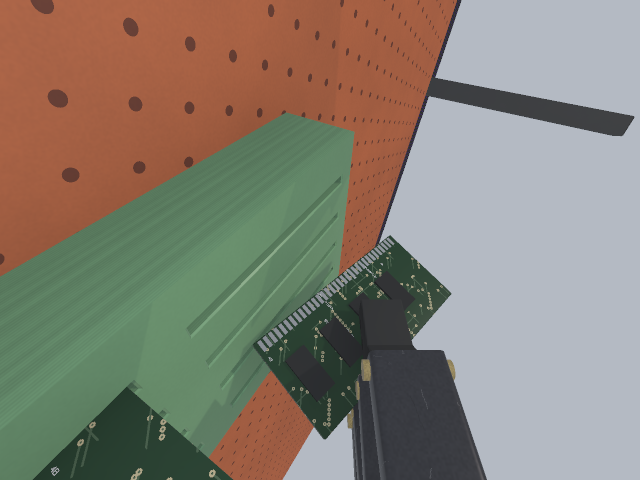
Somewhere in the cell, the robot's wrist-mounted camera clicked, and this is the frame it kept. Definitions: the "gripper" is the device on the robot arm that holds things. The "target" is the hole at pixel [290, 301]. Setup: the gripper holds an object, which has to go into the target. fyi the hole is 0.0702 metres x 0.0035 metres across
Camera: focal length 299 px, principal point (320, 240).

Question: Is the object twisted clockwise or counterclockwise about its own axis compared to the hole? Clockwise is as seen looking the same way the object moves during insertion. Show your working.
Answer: Across its leading end, its midline runs from (255, 342) to (387, 237)
Matched to the hole, that would run from (256, 340) to (385, 239)
So it's rolled about 3° counterclockwise
So: counterclockwise
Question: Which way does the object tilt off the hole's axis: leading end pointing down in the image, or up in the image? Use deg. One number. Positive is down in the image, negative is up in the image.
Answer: -20
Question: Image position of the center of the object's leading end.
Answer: (331, 281)
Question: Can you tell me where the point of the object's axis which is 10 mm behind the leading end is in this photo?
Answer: (350, 302)
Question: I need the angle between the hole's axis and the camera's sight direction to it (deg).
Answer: 70°
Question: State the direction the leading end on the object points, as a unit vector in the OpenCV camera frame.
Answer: [-0.66, -0.69, 0.28]
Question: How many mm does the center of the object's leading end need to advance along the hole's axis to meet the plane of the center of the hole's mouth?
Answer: 11.1 mm
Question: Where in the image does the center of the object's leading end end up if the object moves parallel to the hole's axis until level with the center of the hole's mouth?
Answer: (305, 269)
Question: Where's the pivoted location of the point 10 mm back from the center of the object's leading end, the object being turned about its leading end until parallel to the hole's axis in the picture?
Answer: (356, 294)
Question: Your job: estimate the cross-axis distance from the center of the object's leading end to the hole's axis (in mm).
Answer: 13.0 mm
